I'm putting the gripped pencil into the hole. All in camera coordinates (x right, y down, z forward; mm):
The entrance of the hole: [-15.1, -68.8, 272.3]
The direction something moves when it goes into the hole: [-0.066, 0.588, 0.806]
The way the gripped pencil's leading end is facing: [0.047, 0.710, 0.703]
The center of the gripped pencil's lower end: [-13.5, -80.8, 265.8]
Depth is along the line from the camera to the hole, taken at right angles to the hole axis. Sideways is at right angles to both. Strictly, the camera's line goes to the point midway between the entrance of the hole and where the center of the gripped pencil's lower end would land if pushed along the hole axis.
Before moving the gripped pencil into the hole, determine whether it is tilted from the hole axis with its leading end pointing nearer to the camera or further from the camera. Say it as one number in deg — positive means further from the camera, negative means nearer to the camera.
-9.3

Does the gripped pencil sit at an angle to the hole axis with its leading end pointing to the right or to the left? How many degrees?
Right, 6.3°

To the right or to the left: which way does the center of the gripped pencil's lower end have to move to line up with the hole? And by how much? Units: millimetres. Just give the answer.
Left, 0.8 mm

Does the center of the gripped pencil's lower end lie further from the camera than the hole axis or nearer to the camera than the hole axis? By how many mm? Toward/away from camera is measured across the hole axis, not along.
Further, 5.9 mm
